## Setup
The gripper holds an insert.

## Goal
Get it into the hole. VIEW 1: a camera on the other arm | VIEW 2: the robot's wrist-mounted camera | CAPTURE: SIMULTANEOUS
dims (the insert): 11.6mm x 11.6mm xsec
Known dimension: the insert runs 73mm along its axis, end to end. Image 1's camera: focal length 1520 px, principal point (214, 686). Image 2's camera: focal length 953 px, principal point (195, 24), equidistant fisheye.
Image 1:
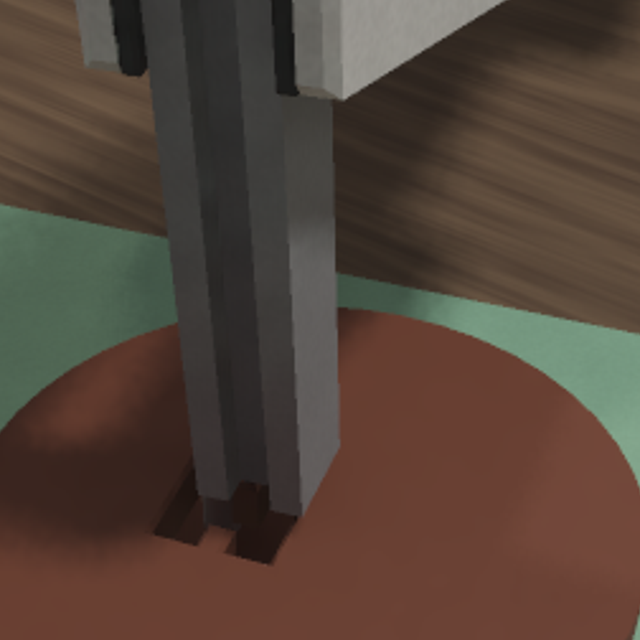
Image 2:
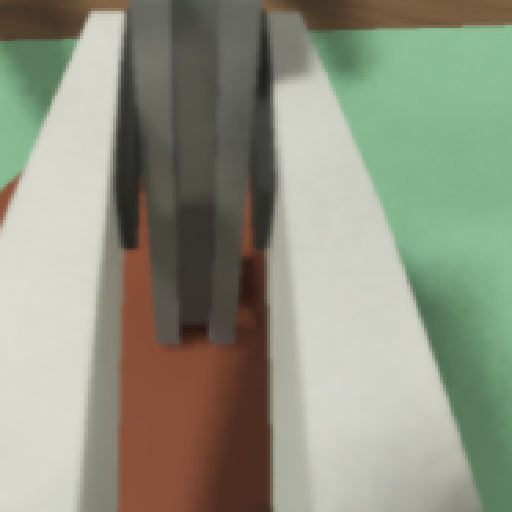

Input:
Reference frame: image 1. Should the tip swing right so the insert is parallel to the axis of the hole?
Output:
no
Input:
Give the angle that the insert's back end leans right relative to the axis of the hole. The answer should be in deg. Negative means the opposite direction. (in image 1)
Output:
-2
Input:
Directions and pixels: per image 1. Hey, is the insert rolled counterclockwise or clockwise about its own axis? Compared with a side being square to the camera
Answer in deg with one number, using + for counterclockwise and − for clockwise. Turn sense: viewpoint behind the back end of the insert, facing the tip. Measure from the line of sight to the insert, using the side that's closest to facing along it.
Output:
-24
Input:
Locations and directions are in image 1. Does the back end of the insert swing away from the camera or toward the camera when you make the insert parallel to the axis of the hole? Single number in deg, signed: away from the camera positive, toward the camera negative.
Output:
-1
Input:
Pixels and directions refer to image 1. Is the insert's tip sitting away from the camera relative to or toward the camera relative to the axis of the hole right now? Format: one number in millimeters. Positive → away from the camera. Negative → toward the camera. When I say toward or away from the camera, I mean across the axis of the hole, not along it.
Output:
2.6
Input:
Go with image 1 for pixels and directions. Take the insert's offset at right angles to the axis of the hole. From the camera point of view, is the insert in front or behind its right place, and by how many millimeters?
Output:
Behind, 2.6 mm
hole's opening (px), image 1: (233, 504)
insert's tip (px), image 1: (269, 470)
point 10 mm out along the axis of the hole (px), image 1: (230, 431)
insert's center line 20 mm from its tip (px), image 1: (258, 310)
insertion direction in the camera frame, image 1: [0.04, 0.64, 0.77]
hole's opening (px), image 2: (212, 292)
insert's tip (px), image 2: (195, 309)
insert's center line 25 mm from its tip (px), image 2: (195, 225)
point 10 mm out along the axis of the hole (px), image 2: (210, 262)
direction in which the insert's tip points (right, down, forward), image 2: [0.00, 0.68, 0.73]
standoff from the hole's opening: 2.2 mm
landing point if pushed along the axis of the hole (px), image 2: (196, 315)
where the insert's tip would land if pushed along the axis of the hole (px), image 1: (269, 486)
